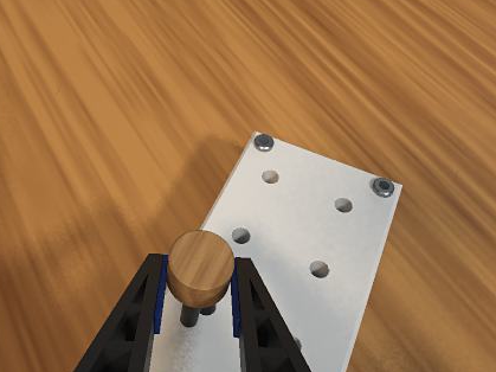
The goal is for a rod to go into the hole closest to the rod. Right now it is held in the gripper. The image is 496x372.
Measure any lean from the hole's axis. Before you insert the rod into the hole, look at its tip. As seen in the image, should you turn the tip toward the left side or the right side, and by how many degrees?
The right side, 5 degrees
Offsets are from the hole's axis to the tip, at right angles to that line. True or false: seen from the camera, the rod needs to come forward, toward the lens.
False
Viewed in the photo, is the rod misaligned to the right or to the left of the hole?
Left
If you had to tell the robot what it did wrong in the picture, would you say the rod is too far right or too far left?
I'd say it's too far left.
